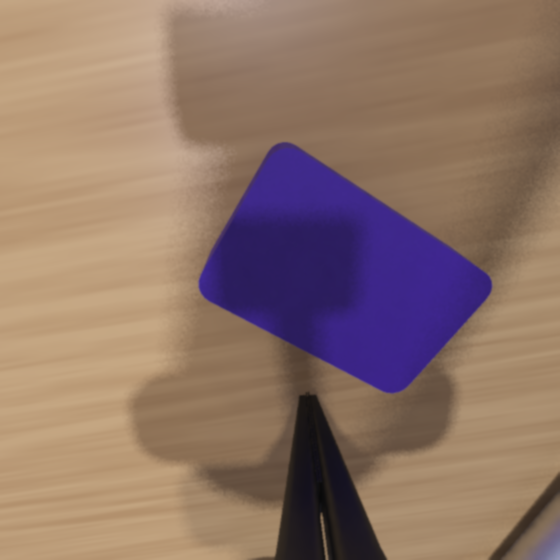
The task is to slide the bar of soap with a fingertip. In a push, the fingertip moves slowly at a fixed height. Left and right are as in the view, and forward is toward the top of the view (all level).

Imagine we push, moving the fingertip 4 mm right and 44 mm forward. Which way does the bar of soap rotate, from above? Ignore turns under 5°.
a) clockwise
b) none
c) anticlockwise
b
